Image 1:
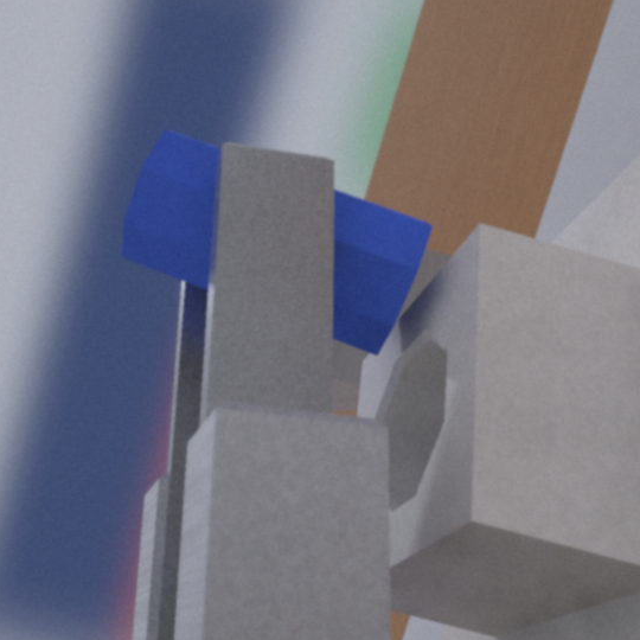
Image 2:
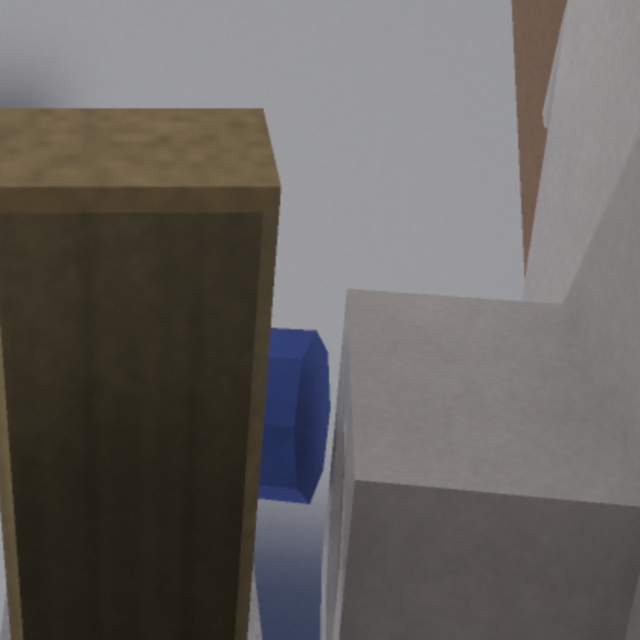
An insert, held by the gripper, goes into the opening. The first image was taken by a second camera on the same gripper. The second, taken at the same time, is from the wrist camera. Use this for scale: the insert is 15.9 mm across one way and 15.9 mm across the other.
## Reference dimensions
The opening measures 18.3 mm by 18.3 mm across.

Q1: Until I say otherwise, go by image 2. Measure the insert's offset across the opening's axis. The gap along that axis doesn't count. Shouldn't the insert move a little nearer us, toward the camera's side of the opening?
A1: Yes
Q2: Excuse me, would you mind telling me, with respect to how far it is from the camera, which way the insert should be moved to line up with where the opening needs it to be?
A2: Nearer the camera
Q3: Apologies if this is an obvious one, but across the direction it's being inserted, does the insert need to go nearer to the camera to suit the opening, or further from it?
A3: nearer
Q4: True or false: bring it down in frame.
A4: True
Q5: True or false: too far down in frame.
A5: False
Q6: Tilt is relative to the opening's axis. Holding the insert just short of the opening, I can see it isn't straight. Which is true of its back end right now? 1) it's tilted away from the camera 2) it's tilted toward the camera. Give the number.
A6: 1
